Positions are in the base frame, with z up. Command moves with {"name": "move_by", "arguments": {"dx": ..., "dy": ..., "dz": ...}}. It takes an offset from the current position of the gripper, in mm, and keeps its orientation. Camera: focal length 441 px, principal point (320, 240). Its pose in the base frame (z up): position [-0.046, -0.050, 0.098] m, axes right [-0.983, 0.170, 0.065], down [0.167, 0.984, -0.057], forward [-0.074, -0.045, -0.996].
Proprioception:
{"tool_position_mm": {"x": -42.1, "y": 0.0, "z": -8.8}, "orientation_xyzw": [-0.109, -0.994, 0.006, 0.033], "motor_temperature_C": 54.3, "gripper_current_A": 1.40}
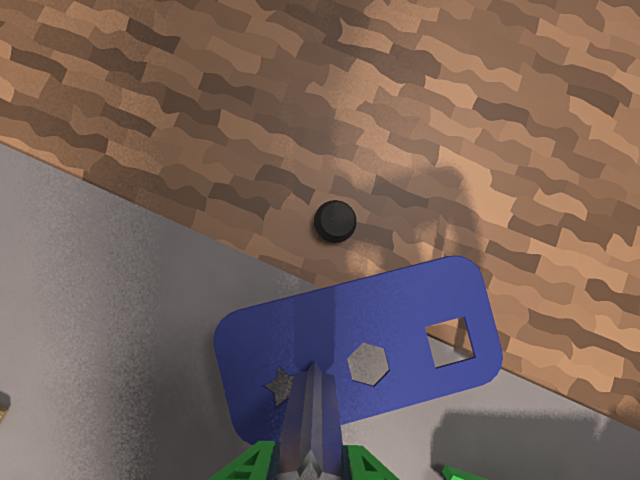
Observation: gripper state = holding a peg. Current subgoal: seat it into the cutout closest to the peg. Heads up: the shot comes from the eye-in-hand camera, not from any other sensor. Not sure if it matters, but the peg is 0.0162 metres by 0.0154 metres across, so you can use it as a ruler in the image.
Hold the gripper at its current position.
{"name": "move_by", "arguments": {"dx": 0.0, "dy": 0.0, "dz": 0.0}}

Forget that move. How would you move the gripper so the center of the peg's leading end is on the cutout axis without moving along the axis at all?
{"name": "move_by", "arguments": {"dx": 12.4, "dy": 1.3, "dz": 0.0}}
